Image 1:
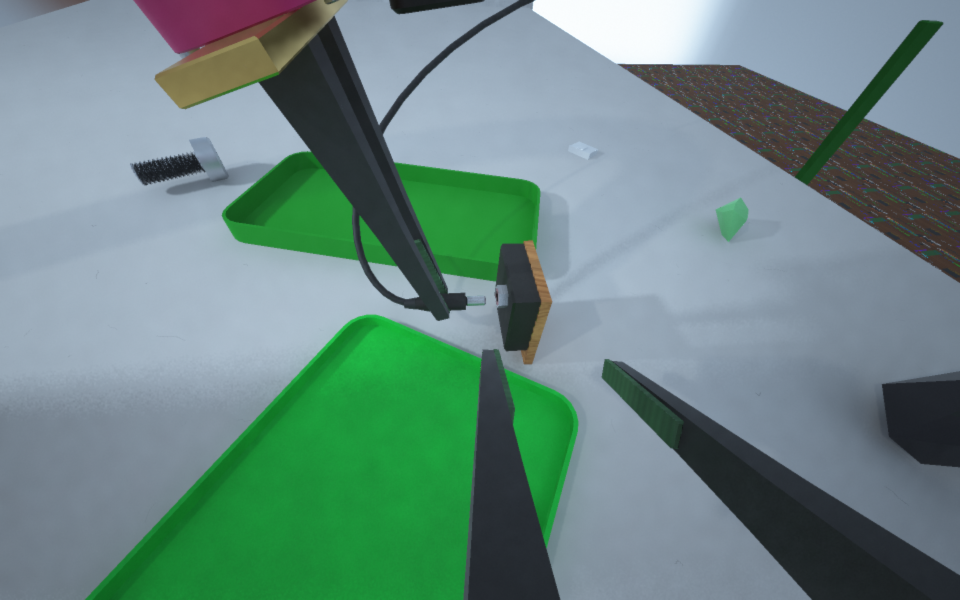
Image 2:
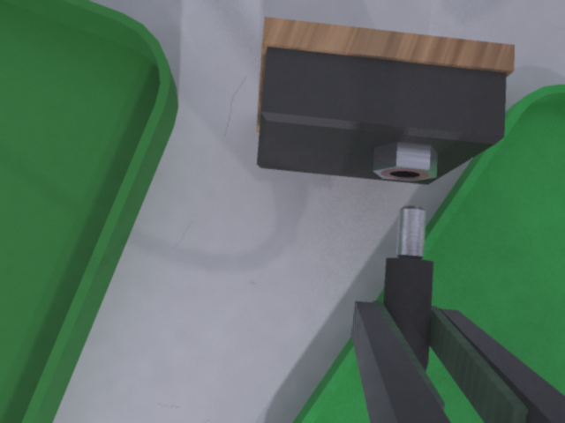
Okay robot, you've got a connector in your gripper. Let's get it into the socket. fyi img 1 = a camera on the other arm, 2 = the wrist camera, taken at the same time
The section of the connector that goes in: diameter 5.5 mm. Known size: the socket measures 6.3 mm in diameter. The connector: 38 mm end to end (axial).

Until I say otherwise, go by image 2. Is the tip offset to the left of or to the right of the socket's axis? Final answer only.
right

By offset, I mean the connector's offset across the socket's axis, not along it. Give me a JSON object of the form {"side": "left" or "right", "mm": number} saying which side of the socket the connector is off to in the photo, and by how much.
{"side": "right", "mm": 2}

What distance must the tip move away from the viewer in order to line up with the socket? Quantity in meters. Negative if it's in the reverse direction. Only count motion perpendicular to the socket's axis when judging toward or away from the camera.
-0.001
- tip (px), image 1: [485, 300]
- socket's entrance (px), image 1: [497, 296]
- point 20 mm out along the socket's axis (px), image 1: [461, 298]
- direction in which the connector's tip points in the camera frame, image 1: [0.99, -0.04, 0.10]
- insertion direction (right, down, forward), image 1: [0.99, -0.04, 0.11]
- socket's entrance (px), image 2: [404, 174]
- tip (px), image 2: [412, 207]
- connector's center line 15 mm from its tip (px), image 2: [408, 279]
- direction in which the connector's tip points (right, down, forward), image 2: [0.09, -0.99, 0.14]
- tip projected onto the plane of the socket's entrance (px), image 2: [414, 175]
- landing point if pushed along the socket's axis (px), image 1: [497, 299]

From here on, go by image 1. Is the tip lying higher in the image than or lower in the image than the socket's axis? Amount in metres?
0.002 m lower

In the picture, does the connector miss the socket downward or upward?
It misses downward in the picture.
